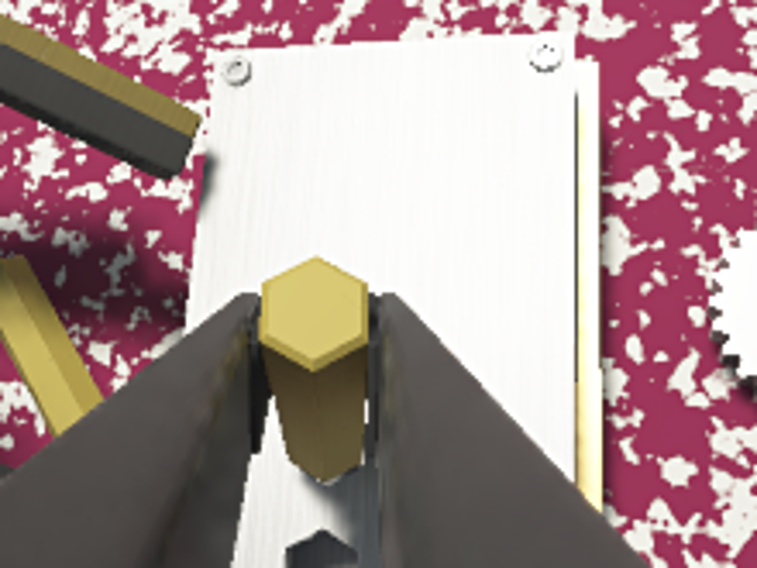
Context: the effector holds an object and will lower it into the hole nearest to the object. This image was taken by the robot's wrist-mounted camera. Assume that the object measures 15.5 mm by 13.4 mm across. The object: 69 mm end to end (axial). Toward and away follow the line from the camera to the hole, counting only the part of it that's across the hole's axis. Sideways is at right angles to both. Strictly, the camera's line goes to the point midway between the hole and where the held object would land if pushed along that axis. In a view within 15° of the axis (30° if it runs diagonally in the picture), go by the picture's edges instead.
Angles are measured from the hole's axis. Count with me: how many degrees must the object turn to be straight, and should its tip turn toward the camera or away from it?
9 degrees, toward the camera.
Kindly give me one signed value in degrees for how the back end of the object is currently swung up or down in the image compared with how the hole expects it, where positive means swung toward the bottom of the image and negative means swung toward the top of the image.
-11°
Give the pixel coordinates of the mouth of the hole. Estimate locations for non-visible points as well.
(329, 443)
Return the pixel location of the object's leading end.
(325, 441)
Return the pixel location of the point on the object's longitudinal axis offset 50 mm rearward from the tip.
(318, 356)
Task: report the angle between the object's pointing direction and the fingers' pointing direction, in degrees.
39°
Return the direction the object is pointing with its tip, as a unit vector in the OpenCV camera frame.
[0.00, 0.41, 0.91]
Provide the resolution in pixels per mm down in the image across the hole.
5.5
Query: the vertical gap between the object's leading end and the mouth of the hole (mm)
3 mm
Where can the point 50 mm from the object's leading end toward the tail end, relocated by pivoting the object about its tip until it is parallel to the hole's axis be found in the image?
(235, 394)
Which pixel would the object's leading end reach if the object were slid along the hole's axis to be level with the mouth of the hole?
(329, 444)
